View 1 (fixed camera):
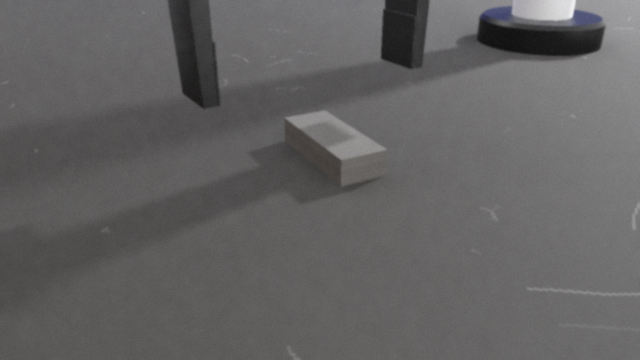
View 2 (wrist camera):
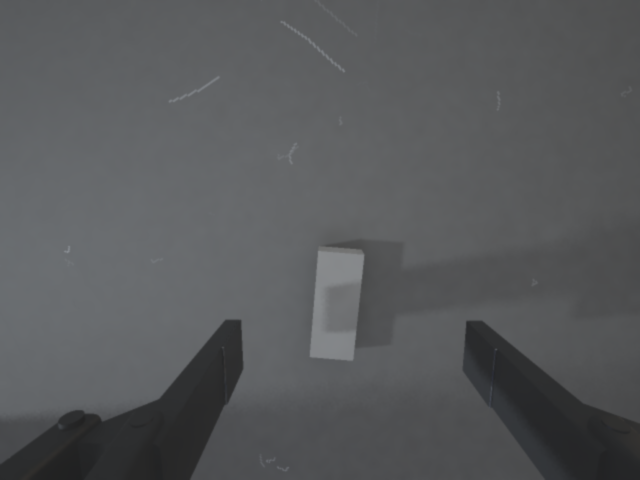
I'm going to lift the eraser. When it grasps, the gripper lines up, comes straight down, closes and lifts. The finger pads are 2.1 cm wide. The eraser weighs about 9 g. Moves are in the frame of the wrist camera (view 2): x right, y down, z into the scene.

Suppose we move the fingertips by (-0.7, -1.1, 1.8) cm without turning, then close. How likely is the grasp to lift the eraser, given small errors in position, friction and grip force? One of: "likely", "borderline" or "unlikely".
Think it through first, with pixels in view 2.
Open fingertips: (237, 307) and (430, 308)
Their height above the table: 1.3 cm
Way in: clear.
Between the pads: nothing. They close 0.2 cm short of it.
Answer: unlikely

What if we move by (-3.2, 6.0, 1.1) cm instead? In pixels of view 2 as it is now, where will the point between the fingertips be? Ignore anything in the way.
(273, 478)
